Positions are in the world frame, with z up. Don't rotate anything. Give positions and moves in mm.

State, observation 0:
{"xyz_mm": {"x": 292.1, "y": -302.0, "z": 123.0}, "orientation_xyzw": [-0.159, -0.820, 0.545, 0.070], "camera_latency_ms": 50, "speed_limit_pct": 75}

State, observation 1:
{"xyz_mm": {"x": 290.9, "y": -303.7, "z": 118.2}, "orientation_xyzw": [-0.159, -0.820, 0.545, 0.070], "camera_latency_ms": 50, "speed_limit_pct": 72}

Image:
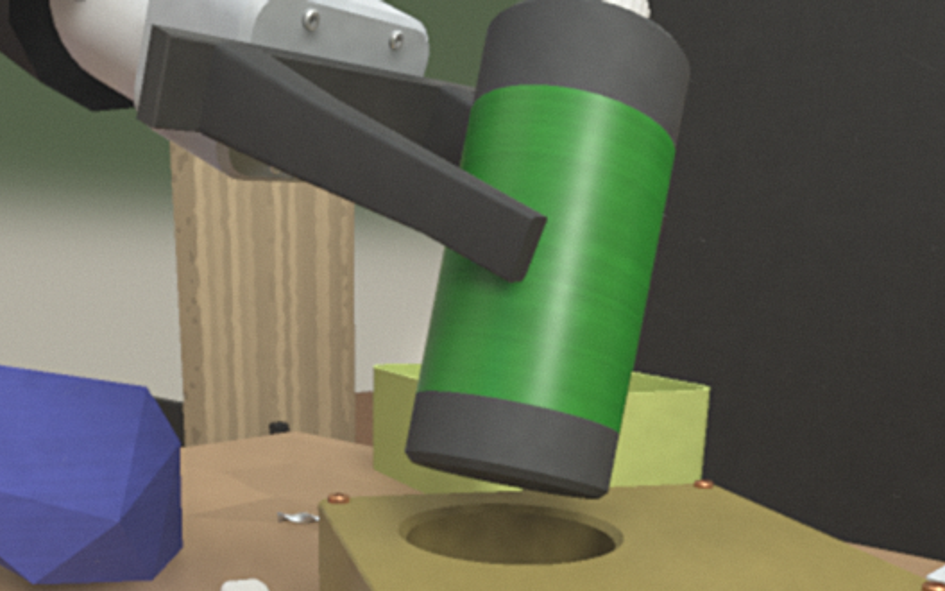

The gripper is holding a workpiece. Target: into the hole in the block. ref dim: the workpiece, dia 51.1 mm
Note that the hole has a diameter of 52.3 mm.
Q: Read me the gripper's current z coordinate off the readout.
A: 118.2

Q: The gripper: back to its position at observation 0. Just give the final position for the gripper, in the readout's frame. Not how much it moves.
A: {"x": 292.1, "y": -302.0, "z": 123.0}

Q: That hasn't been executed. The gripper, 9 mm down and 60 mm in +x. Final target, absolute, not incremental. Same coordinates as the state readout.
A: {"x": 350.9, "y": -303.7, "z": 109.2}
